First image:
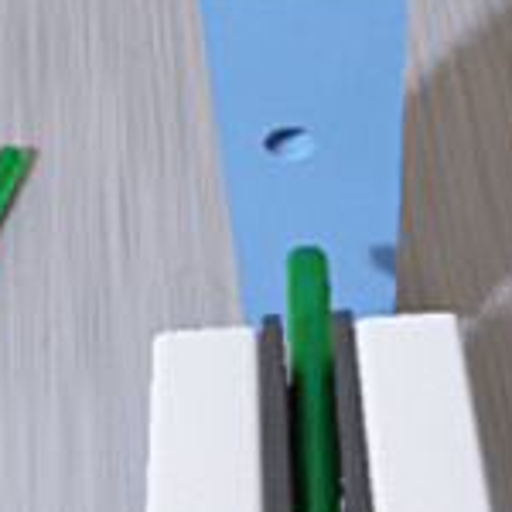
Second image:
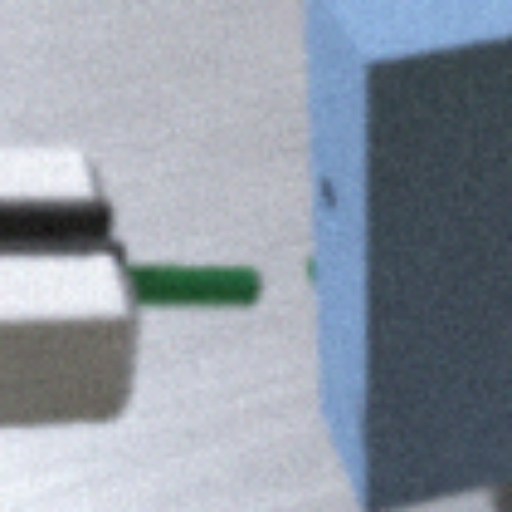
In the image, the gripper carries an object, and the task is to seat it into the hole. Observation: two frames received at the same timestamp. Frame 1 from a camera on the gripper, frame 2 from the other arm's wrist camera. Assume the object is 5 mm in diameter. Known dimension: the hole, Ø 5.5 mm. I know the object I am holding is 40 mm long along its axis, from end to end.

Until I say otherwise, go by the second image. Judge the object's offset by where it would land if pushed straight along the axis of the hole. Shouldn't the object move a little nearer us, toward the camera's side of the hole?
Yes
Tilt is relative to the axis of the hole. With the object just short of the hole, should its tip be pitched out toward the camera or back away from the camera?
Out toward the camera
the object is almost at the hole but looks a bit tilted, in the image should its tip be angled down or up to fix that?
its tip should be angled up.
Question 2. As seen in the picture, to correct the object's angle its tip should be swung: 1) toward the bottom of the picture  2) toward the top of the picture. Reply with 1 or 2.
2
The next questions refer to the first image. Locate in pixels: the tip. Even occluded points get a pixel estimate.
(307, 257)
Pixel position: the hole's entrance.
(289, 143)
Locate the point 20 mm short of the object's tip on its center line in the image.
(312, 383)
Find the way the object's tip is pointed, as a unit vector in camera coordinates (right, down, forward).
[-0.04, -0.67, 0.74]
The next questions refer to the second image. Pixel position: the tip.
(257, 287)
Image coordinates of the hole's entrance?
(330, 202)
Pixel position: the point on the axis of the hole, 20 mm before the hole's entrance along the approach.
(160, 238)
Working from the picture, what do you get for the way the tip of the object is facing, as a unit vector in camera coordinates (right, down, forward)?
[0.93, -0.03, 0.36]
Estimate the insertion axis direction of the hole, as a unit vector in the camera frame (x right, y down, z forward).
[0.96, -0.23, 0.18]
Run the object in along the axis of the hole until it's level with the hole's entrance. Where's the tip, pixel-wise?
(334, 270)
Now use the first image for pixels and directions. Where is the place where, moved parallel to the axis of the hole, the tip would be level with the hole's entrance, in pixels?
(302, 189)
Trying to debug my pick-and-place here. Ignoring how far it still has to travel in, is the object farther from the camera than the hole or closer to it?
Farther
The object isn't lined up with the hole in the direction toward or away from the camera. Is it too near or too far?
Too far
